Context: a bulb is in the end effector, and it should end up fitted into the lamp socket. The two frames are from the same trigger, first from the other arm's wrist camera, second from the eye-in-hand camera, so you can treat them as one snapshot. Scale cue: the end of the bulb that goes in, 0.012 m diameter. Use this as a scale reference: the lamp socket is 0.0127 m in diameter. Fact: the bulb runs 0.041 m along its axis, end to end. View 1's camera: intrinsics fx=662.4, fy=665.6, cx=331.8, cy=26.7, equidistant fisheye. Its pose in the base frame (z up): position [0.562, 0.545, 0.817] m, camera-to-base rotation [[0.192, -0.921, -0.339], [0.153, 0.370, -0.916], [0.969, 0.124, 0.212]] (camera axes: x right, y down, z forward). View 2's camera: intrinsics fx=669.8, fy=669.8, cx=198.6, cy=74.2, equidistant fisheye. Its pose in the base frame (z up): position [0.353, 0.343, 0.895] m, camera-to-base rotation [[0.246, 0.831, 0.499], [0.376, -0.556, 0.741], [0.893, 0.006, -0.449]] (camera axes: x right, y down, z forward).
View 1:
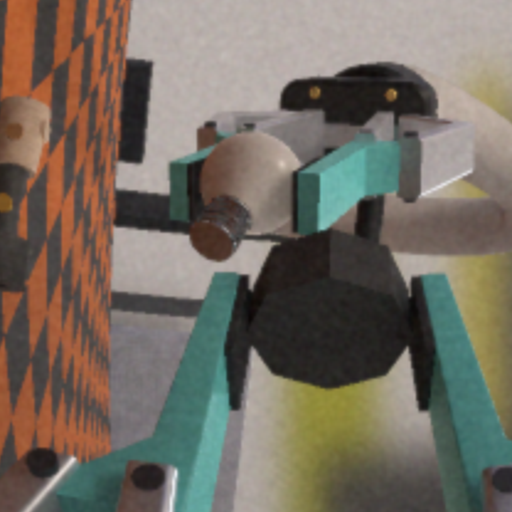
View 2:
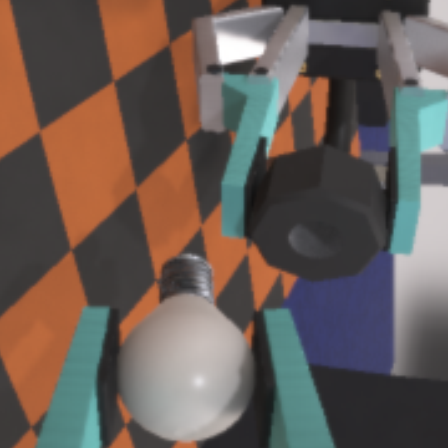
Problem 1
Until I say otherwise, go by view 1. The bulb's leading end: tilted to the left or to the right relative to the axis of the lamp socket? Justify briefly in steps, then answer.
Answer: Leading end at [211, 242]
30 mm back along its center line: [254, 179]
If it were straight, that would be at [228, 173]
The difference has a component of 26.9 px to the right
At about 3.72 px/mm, that's 26.9 / 3.72 = 7.2 mm
Its back end leans asin(7.2 / 30) = 14° that way, so its leading end points to the left
=> Left
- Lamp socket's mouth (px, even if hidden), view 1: [330, 286]
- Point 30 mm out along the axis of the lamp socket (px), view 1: [331, 205]
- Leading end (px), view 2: [186, 270]
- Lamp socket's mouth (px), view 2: [316, 240]
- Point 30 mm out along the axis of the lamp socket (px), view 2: [299, 347]
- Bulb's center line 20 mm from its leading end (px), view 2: [185, 342]
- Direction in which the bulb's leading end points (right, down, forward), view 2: [-0.01, -0.52, 0.85]
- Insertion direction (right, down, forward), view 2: [0.23, -0.55, 0.80]
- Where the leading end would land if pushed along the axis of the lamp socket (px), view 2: [199, 229]
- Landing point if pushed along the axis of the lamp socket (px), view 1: [201, 279]
